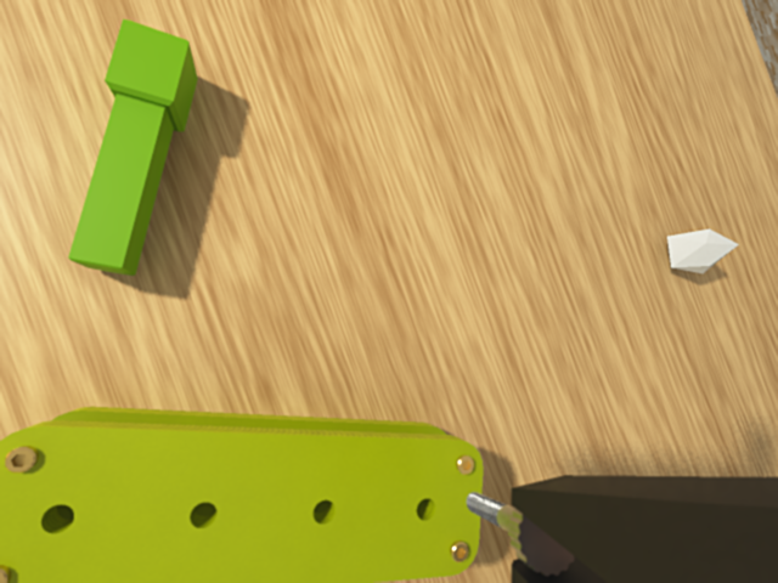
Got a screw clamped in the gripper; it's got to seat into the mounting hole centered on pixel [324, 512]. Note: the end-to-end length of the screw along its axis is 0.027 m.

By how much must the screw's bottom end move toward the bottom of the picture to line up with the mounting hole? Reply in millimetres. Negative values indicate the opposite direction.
2.7

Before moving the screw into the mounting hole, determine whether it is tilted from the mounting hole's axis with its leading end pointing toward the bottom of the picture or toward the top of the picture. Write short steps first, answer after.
Leading end at (474,502)
20 mm back along its center line: (524,525)
If it were straight, that would be at (539,550)
The difference has a component of 25.9 px toward the top of the picture
At about 6.63 px/mm, that's 25.9 / 6.63 = 3.9 mm
Its rear end leans asin(3.9 / 20) = 11° that way, so its leading end points toward the bottom of the picture
Answer: Down

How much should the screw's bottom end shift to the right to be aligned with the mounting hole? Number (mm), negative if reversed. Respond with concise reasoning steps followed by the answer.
Leading end at (474,502), mounting hole at (324,512)
Gap along the axis ≈ 11.9 mm
Pushed straight in, it lands at (448,482)
Its miss has a component of 125.2 px to the right
Scale that way ≈ 4.22 px/mm
Offset = 125.2 / 4.22 = 29.7 mm
Answer: -29.7

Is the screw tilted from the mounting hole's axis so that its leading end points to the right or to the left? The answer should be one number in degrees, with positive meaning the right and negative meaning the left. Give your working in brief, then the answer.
Leading end at (474,502)
20 mm back along its center line: (524,525)
If it were straight, that would be at (539,550)
The difference has a component of 12.5 px to the left
At about 5.25 px/mm, that's 12.5 / 5.25 = 2.4 mm
Its rear end leans asin(2.4 / 20) = 7° that way, so its leading end points to the right
Answer: 7

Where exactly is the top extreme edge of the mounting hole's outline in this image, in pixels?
(324,500)

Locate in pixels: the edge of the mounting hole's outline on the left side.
(312,513)

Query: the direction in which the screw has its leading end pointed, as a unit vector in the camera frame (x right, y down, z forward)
[-0.19, 0.32, 0.93]

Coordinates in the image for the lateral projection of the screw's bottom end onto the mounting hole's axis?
(334,538)
